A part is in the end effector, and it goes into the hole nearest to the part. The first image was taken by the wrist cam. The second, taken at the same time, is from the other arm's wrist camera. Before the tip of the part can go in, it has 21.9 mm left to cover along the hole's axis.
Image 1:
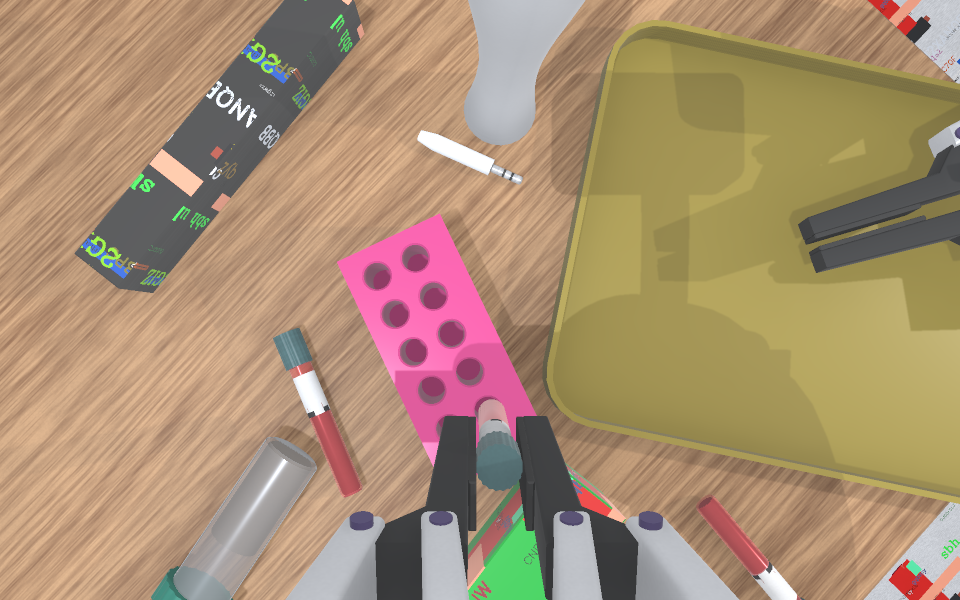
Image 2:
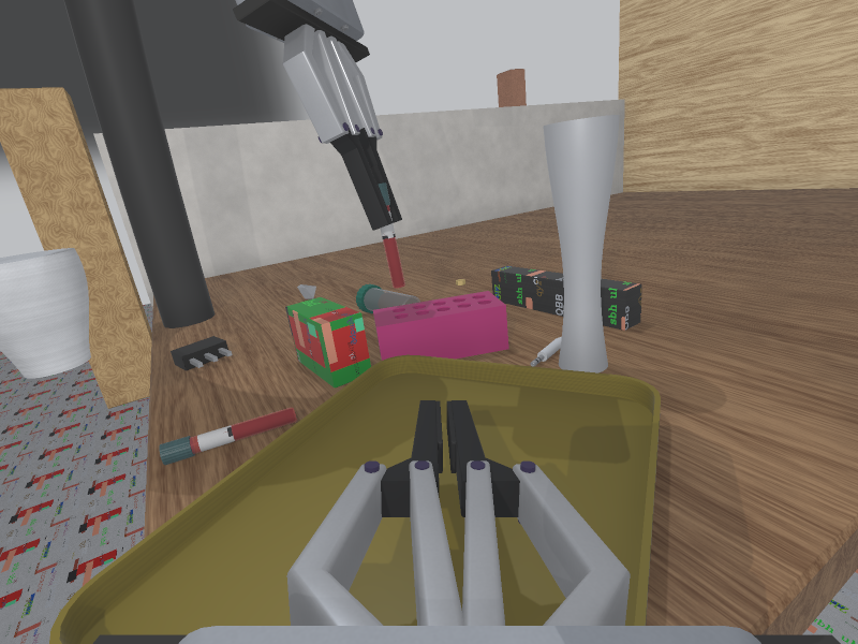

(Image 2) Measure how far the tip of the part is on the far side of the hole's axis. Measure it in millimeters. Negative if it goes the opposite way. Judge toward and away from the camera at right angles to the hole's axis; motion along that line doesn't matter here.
-0.9

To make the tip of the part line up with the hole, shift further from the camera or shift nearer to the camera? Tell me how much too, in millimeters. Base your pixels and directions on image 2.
further, 0.9 mm

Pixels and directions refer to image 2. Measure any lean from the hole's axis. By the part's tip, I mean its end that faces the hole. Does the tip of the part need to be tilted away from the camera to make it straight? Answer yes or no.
yes

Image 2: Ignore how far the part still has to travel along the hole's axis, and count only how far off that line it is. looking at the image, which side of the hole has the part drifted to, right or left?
right

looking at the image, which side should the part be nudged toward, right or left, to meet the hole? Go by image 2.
left
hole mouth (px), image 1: [487, 410]
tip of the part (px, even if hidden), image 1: [491, 412]
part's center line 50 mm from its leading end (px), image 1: [496, 447]
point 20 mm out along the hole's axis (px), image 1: [490, 417]
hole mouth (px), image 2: [401, 315]
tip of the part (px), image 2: [399, 286]
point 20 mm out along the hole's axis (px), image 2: [397, 289]
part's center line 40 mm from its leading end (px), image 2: [387, 229]
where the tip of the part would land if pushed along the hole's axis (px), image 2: [403, 316]
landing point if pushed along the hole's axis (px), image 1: [488, 405]

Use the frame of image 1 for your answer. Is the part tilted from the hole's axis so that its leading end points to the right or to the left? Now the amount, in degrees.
right, 1.4°
